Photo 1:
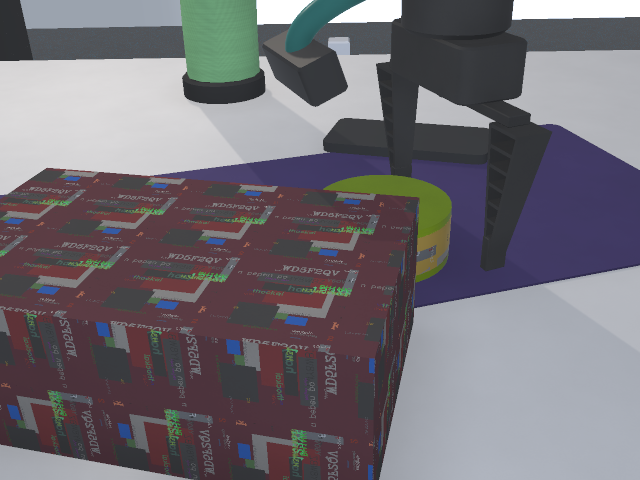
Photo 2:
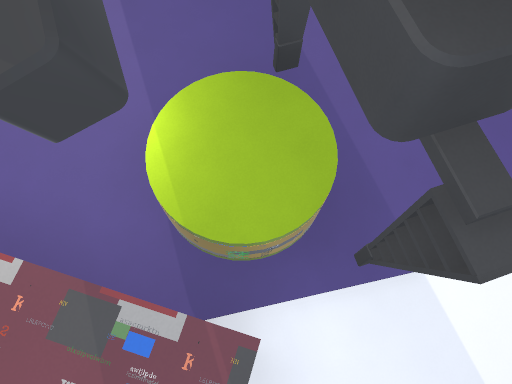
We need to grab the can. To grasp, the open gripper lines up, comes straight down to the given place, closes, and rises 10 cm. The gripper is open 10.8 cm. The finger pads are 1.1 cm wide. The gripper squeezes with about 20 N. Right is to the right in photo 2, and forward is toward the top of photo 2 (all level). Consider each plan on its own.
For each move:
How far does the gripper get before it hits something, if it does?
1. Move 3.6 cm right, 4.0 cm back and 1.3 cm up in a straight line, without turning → All the way
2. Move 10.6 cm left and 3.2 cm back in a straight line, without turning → About 5.8 cm
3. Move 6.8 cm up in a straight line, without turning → All the way
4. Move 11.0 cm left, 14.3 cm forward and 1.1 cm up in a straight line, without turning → About 2.7 cm
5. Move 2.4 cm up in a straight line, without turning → All the way
